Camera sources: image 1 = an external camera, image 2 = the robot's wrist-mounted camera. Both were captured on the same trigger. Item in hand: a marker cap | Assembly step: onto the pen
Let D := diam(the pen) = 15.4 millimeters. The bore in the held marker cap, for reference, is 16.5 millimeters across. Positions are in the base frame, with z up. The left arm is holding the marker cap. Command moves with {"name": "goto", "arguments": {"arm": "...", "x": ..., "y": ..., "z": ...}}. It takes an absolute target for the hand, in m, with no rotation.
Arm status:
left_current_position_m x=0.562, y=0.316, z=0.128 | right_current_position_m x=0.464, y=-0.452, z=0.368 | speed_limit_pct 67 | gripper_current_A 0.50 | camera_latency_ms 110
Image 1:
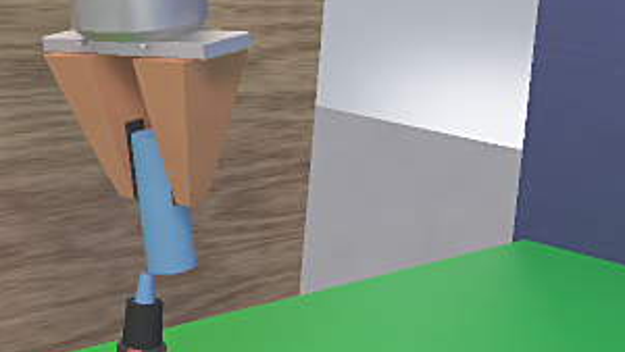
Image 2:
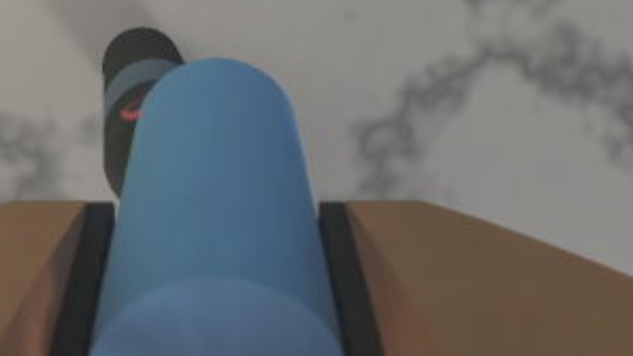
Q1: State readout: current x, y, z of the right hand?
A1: x=0.464, y=-0.452, z=0.368
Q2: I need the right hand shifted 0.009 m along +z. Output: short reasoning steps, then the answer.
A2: Now at x=0.464, y=-0.452, z=0.368
Move by x=0.000, y=0.000, z=0.009
x: 0.464 + 0.000 = 0.464
y: -0.452 + 0.000 = -0.452
z: 0.368 + 0.009 = 0.377
=> {"name": "goto", "arguments": {"arm": "right", "x": 0.464, "y": -0.452, "z": 0.377}}
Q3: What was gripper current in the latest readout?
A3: 0.50 A
